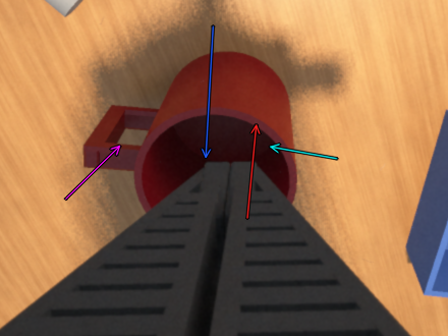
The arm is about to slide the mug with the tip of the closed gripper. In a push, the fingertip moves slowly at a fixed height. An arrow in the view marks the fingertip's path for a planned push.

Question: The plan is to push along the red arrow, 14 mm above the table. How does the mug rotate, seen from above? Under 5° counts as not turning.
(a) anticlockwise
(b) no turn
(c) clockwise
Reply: a
